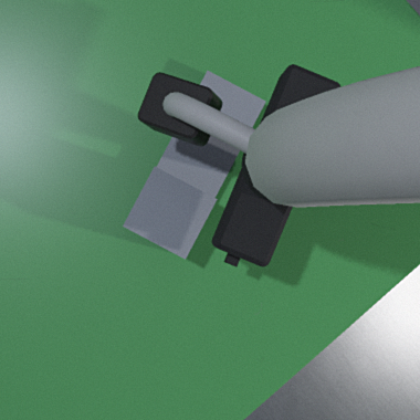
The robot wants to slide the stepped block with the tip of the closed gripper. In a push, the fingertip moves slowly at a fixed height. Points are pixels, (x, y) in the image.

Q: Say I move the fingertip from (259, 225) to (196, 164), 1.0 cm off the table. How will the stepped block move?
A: It slides, and turns counterclockwise by about 20° (seen from above).
